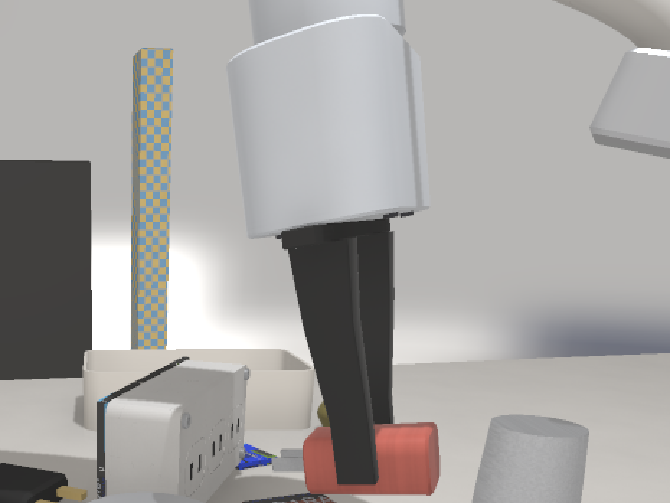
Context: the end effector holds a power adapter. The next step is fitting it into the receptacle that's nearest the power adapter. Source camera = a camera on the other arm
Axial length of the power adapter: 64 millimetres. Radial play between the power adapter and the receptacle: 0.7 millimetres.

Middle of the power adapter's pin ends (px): (276, 460)
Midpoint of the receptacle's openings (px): (195, 467)
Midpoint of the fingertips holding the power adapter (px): (368, 466)
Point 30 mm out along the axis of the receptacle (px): (260, 476)
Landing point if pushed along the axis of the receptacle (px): (199, 450)
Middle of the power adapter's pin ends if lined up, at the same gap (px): (273, 477)
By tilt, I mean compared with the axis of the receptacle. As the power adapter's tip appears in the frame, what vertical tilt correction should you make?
Tip tilted up
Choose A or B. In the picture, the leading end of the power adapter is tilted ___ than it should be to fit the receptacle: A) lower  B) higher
A
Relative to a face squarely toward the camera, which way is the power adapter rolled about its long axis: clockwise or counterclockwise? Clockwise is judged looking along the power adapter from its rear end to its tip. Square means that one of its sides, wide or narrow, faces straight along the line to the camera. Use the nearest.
Counterclockwise
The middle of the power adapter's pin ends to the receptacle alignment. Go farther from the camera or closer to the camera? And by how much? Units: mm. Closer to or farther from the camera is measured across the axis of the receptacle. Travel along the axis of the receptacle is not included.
Unclear from this view: probably between 12.0 mm closer and 2.0 mm closer. I'd look again from closer, or from another side.
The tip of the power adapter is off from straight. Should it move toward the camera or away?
toward
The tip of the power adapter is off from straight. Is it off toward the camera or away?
away
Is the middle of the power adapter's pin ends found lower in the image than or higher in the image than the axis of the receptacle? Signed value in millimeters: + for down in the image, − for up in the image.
-7.8
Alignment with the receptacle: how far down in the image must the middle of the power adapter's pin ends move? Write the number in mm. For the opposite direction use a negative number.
7.8
